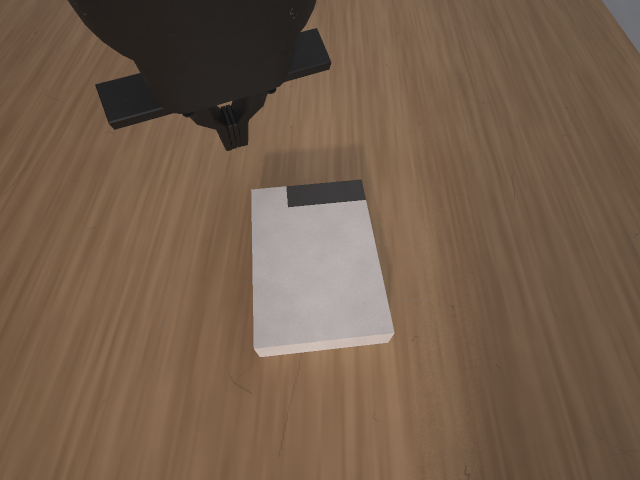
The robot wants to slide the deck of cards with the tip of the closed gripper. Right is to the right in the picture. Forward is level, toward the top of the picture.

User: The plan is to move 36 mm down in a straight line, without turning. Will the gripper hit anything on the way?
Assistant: Yes.
